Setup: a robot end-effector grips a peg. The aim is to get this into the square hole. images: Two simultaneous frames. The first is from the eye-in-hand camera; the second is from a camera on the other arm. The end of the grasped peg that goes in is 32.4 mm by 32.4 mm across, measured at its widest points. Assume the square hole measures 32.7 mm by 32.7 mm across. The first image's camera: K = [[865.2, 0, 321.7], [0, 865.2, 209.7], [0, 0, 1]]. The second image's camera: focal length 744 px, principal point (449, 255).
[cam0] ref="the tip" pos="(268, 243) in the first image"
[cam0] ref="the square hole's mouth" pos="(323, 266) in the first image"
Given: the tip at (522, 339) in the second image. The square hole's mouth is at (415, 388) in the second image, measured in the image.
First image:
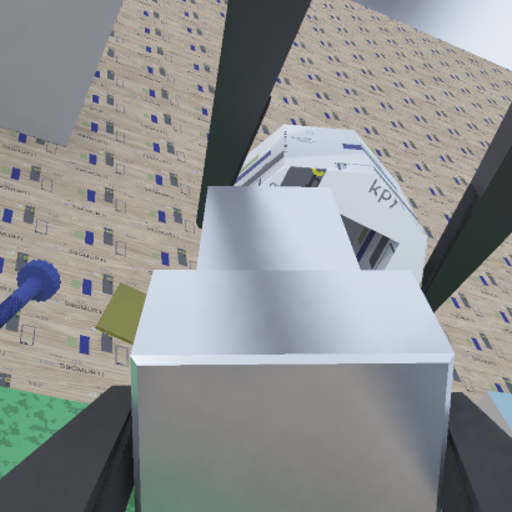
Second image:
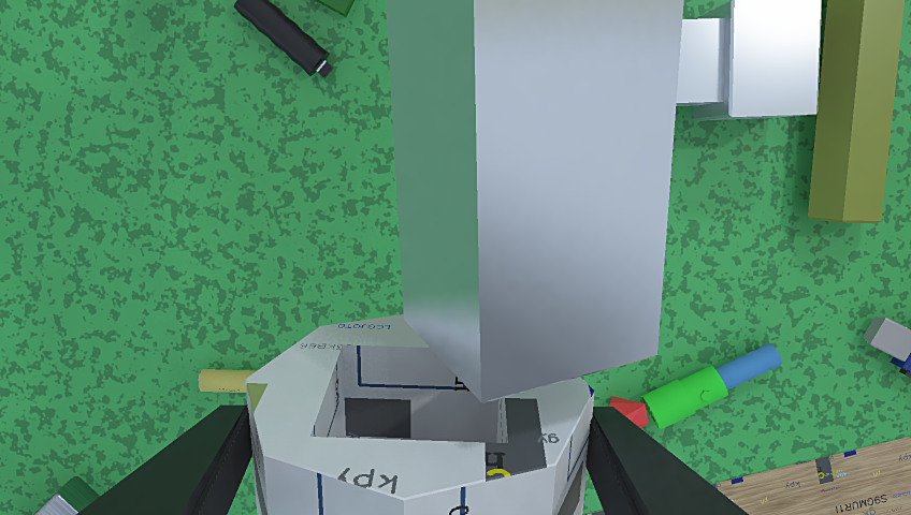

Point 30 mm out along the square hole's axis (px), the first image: (328, 305)
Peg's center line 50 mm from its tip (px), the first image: (275, 318)
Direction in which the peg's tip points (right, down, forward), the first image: [-0.09, -0.29, 0.95]
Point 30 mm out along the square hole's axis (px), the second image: (416, 235)
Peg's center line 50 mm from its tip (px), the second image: (524, 45)
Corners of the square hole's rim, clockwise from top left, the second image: (342, 344), (501, 349), (508, 443), (309, 436)
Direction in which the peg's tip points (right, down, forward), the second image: [0.03, 0.94, 0.35]
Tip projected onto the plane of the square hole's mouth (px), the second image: (519, 399)
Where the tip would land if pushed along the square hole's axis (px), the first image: (268, 230)
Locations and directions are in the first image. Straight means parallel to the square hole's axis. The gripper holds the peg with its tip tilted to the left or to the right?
The tip is tilted to the left.
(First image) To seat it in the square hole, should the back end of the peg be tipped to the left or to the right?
left
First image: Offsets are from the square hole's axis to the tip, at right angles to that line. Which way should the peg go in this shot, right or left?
It should go right.
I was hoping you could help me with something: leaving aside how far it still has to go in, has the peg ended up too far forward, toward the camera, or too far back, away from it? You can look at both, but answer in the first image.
forward
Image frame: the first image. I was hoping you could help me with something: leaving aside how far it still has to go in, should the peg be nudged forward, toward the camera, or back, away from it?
back
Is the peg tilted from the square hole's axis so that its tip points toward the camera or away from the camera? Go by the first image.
Toward
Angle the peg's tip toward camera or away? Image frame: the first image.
away
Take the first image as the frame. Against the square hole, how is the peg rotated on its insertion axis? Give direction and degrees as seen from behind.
Anticlockwise 25.8°
